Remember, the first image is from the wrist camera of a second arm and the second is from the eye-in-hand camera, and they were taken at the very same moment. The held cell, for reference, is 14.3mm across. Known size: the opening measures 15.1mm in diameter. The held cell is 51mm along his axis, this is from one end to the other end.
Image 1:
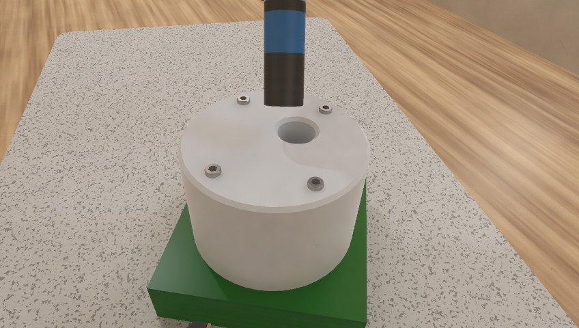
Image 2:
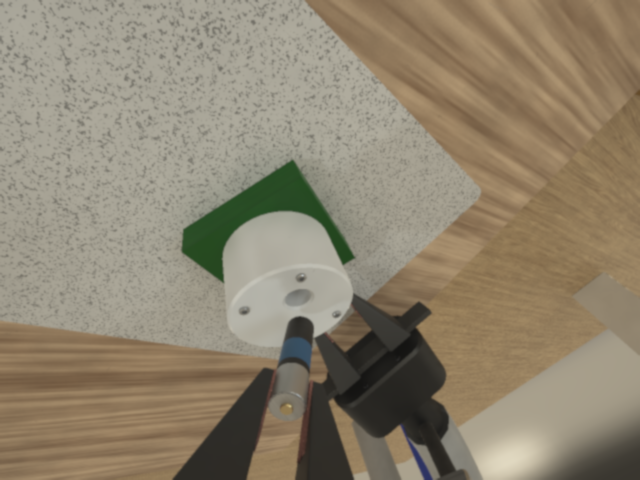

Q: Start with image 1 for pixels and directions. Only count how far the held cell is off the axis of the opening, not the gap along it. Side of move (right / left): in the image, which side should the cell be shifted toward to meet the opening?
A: Right
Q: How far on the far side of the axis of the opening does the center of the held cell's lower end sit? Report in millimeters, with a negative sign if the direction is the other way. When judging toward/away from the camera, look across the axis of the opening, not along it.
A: -3.8
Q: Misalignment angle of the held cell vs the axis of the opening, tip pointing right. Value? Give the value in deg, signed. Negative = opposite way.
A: 2
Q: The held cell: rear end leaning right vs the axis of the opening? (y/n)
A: no
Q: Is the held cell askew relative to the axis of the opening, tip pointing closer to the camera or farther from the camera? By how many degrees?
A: closer, 29°
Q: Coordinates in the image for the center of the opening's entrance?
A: [296, 129]
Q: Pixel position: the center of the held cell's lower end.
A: [283, 105]
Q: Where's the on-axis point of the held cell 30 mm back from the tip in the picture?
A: [284, 17]
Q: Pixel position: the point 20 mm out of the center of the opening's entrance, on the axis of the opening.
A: [299, 84]
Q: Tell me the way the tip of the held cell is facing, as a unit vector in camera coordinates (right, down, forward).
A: [-0.02, 0.98, 0.21]
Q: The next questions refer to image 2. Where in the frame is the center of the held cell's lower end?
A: [300, 327]
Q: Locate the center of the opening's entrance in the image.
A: [298, 299]
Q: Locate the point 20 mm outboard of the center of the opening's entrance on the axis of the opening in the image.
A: [307, 331]
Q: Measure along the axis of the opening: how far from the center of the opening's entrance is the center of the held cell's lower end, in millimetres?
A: 13.2 mm
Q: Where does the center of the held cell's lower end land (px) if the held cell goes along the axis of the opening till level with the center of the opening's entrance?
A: [295, 307]
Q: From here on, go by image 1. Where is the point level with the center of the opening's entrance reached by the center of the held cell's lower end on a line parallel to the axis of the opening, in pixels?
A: [282, 134]
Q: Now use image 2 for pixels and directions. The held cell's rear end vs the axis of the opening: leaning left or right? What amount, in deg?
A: left, 14°
